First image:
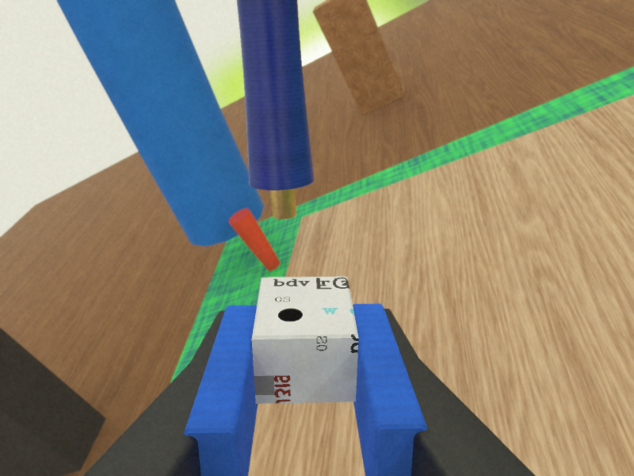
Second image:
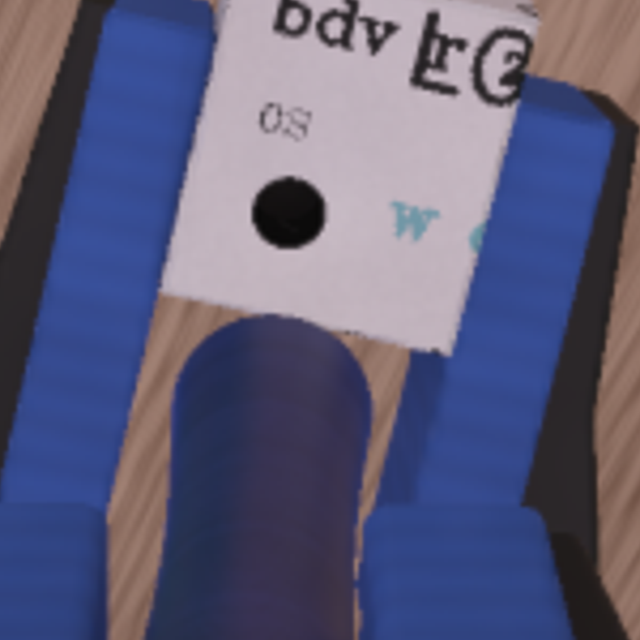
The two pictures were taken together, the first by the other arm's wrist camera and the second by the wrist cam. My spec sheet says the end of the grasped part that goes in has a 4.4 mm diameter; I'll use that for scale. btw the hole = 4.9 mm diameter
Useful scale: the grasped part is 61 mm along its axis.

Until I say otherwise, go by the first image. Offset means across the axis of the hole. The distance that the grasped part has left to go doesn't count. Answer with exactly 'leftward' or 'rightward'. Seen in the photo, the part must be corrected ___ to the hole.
rightward
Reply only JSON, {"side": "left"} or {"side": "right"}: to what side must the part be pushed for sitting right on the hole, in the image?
{"side": "right"}
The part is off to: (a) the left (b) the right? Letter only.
a
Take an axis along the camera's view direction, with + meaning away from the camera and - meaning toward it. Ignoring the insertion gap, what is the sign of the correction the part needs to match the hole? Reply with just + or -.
+
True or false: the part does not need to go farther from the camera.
False
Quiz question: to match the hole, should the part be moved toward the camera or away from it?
Away from it
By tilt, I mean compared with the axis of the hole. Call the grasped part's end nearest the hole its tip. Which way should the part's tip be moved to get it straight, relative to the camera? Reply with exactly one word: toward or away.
away
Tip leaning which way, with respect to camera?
Toward the camera.
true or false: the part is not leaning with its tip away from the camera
true
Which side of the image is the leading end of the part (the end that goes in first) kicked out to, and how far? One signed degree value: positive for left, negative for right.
-3.0°
